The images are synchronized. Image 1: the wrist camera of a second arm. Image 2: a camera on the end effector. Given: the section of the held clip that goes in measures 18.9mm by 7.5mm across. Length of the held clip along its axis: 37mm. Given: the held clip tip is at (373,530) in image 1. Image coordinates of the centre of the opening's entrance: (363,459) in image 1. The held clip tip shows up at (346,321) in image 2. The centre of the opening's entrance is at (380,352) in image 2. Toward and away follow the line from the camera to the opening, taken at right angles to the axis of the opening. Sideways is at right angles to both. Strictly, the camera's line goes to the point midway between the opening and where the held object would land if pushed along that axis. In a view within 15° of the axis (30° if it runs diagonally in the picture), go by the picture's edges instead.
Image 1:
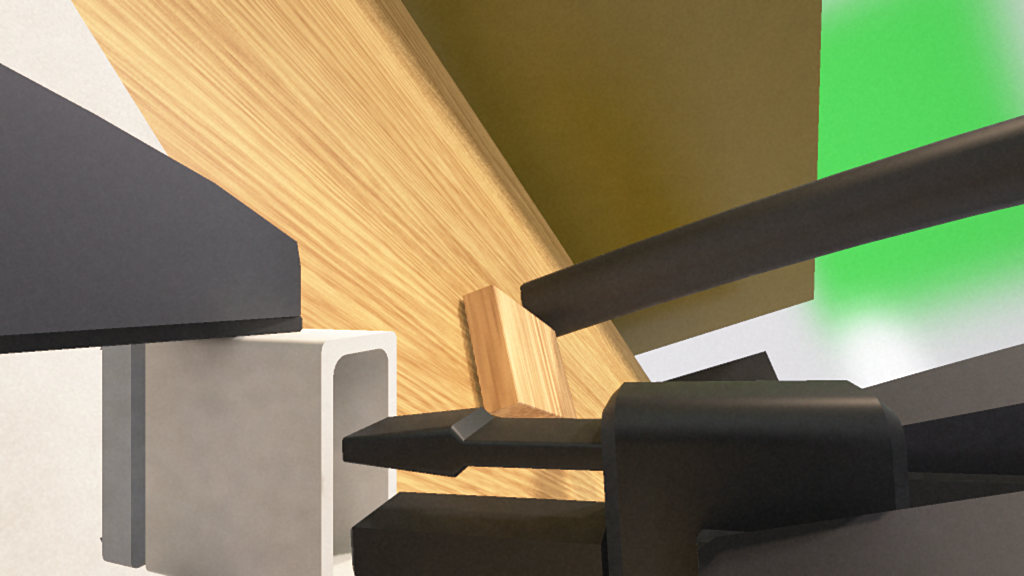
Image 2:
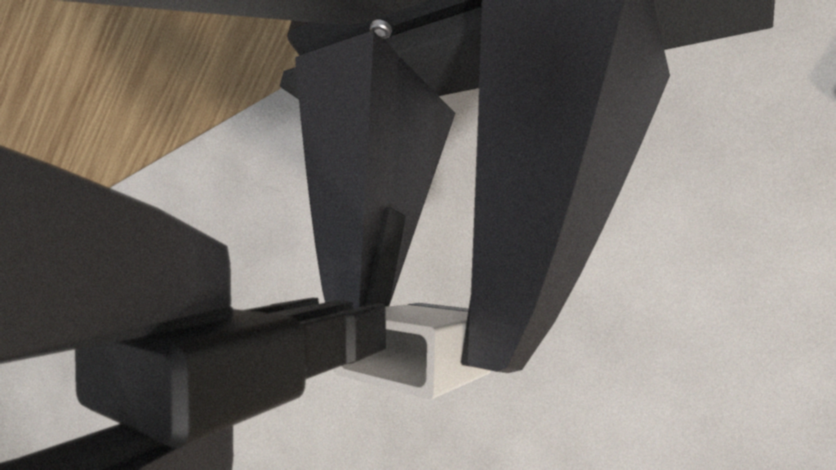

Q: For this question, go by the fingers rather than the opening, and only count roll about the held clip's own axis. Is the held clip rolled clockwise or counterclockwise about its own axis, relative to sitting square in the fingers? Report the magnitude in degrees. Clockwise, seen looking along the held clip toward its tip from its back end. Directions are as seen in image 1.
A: 0°
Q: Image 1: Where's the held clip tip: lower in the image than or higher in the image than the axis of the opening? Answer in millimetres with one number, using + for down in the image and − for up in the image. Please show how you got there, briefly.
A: Tip at (373,530), opening at (363,459)
Gap along the axis ≈ 4.9 mm
Pushed straight in, it lands at (323,522)
Its miss has a component of 68.1 px down in the image
Scale that way ≈ 12.12 px/mm
Offset = 68.1 / 12.12 = 5.6 mm
Answer: 5.6
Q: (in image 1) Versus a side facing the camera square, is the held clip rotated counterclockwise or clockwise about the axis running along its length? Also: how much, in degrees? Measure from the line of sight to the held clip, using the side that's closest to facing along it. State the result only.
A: 25° counterclockwise
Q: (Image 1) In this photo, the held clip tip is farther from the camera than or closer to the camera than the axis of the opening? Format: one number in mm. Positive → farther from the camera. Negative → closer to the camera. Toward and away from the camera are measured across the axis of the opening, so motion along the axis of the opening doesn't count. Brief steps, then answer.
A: Image 1: tip at (373,530), opening at (363,459)
Image 2: tip at (346,321), opening at (380,352)
Let g be the gap along the axis, d the offset away from image 1's camera, and s the offset downward in image 1
s ≈ 5.6 mm
In image 1 it looks 1.9 mm out along the axis: 0.84 g + 0.54 d - 0.03 s = 1.9
In image 2 it looks -6.5 mm across the axis (down is positive): 0.73 d - 0.68 s = -6.5
Solving: g = 4.8 mm, d = -3.7 mm
Answer: -3.7
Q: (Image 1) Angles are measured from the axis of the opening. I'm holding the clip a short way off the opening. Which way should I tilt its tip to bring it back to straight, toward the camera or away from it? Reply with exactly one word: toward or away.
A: away
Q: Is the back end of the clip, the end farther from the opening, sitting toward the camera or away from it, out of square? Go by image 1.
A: Away from it
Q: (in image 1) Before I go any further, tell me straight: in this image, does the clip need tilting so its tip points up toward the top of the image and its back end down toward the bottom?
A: Yes
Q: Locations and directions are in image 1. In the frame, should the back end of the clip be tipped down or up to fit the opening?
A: down
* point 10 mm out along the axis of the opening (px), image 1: (460,470)
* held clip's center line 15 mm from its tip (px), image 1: (553,543)
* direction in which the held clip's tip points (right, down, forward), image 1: [-0.96, 0.06, 0.28]
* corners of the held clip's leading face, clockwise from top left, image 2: (311,297), (385,304), (386,349), (312,337)
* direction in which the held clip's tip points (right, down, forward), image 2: [0.54, -0.02, 0.84]
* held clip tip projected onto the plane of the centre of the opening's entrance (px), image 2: (365,318)
